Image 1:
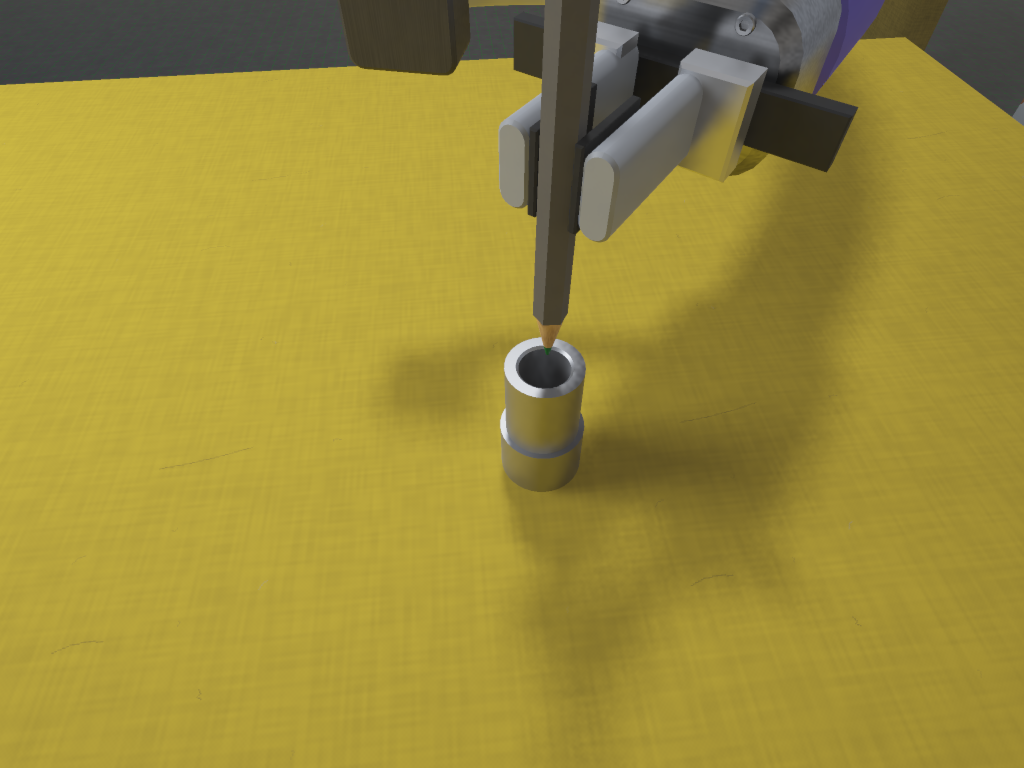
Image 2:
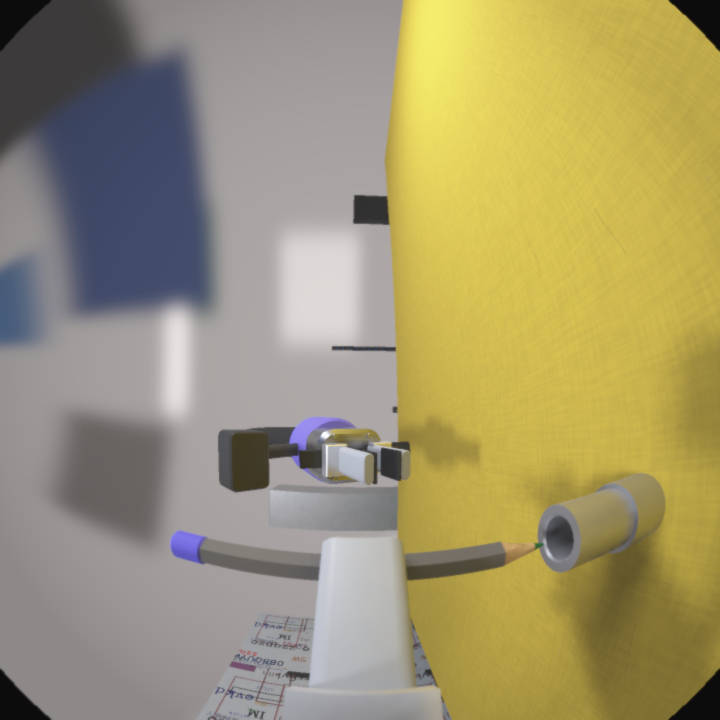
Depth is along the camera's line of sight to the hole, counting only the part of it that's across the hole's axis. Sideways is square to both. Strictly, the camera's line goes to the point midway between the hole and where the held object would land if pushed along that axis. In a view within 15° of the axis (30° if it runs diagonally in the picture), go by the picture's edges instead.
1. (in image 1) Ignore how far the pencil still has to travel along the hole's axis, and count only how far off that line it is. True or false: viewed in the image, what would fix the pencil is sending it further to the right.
False

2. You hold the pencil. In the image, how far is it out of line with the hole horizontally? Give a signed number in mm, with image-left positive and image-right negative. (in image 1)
-0.6 mm

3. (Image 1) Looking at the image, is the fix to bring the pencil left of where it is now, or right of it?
The fix is to bring it left.

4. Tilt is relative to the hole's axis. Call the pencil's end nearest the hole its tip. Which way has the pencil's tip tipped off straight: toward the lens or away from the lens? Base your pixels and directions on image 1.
Away from the lens, by 2°.
